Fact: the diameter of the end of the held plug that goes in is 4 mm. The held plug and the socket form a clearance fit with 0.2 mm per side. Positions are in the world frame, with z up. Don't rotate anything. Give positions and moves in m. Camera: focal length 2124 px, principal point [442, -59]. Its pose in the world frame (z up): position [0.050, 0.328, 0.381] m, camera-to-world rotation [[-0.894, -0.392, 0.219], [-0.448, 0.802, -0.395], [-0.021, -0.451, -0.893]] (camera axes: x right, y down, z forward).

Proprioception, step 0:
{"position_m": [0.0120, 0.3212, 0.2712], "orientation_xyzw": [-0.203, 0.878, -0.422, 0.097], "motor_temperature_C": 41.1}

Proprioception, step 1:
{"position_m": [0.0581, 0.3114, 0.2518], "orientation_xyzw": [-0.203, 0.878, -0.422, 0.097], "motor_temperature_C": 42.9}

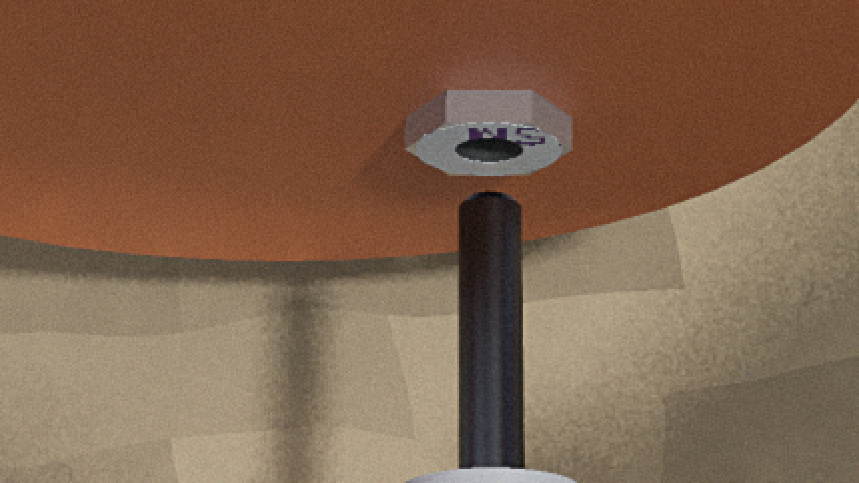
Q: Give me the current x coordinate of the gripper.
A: 0.0581 m
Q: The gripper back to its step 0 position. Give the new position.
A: [0.0120, 0.3212, 0.2712]
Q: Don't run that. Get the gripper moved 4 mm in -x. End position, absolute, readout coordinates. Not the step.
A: [0.0541, 0.3114, 0.2518]
